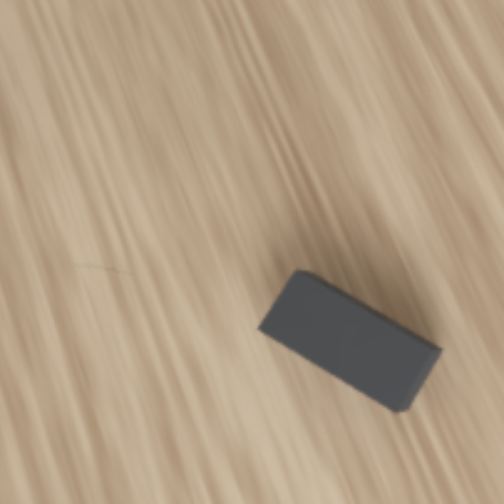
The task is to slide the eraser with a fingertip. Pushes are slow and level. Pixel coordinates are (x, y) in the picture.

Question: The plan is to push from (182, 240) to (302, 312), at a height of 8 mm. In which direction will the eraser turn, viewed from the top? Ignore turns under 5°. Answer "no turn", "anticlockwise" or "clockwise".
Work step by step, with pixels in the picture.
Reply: In the picture, it goes mostly right.
The center of mass is at (351, 339).
The push's line passes through the center of mass.
Pushing right, through the center of mass, slides it with almost no turn.
Answer: no turn
